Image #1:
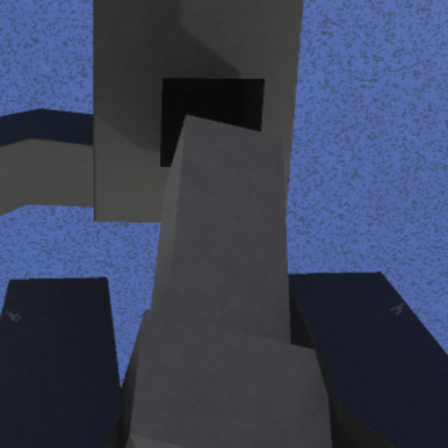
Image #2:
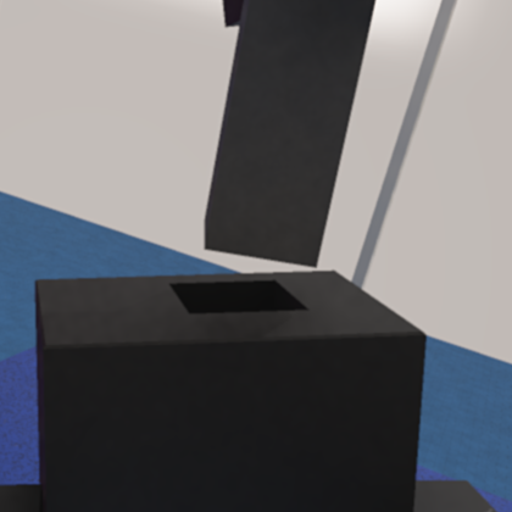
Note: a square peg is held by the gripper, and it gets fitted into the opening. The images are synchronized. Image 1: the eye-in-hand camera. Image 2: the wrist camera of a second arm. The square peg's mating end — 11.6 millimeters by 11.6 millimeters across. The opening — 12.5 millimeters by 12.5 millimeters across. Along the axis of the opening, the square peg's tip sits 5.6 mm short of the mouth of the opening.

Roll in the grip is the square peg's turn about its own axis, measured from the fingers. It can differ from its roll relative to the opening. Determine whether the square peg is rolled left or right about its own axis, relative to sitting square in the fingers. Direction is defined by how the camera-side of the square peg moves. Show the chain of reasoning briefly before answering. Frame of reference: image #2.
Across its tip, its midline runs from (203, 234) to (310, 251)
Square in the fingers, that would run from (204, 237) to (308, 248)
So it's rolled about 10° left
=> left

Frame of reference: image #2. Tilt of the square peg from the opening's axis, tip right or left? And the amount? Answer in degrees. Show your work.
Tip at (257, 243)
20 mm back along its center line: (294, 57)
If it were straight, that would be at (262, 54)
The difference has a component of 31.1 px right
At about 9.92 px/mm, that's 31.1 / 9.92 = 3.1 mm
Its back end leans asin(3.1 / 20) = 9° that way, so its tip points left
=> left, 9°

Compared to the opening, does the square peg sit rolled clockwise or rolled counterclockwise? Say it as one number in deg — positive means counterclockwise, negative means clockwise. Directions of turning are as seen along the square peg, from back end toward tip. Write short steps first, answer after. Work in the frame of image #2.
Across its tip, its midline runs from (203, 234) to (310, 251)
Matched to the opening, that would run from (205, 237) to (308, 248)
So it's rolled about 12° clockwise
=> -12

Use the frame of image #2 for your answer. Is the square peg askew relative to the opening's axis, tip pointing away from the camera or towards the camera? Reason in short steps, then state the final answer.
If it were straight, the square peg would be seen about 78° from end-on
It's seen about 75° from end-on
Its back end leans 78 - 75 = 3° towards the camera, so its tip points away from the camera
=> away

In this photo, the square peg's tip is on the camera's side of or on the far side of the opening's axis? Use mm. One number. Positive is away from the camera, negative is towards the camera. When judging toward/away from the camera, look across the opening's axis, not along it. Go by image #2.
1.6
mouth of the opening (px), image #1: (211, 123)
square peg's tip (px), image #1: (222, 163)
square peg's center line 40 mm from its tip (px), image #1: (210, 435)
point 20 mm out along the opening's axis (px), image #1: (224, 208)
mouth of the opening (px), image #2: (235, 295)
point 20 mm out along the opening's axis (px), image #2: (239, 110)
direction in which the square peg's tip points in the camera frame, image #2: [-0.13, 0.94, 0.31]
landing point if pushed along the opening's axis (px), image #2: (255, 292)
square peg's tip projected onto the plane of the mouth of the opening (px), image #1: (218, 141)

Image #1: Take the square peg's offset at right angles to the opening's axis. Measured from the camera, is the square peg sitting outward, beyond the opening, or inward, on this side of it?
Outward
